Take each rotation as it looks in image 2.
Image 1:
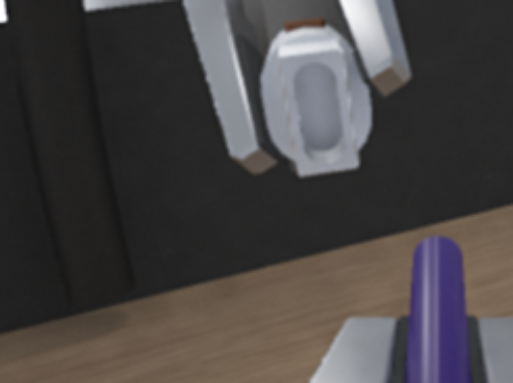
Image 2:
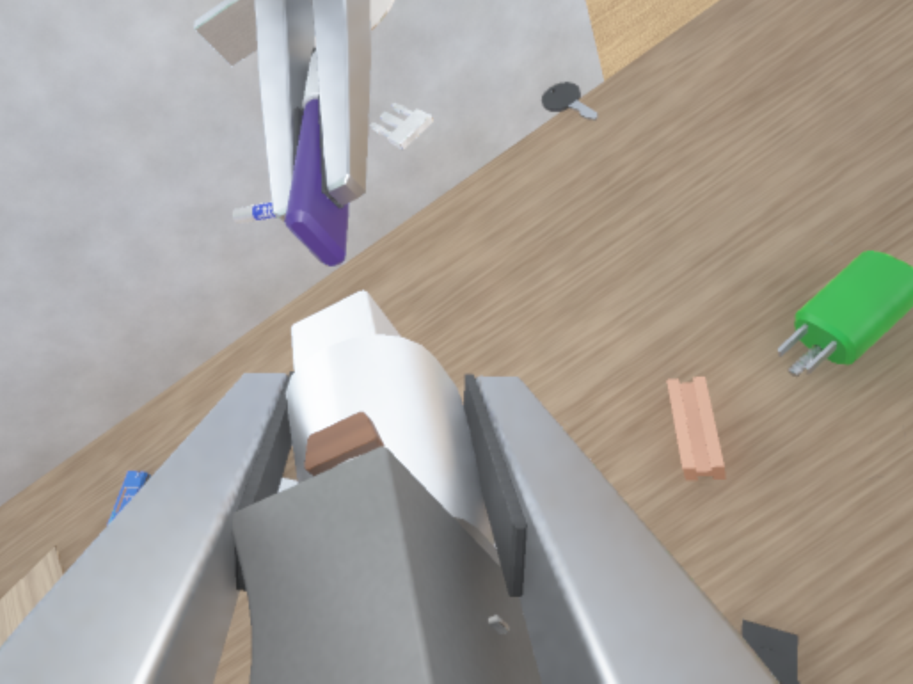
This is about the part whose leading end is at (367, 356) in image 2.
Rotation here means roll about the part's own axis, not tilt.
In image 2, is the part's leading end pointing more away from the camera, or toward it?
away
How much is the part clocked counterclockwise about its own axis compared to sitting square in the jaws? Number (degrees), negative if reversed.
28
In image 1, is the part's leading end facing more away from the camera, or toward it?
toward
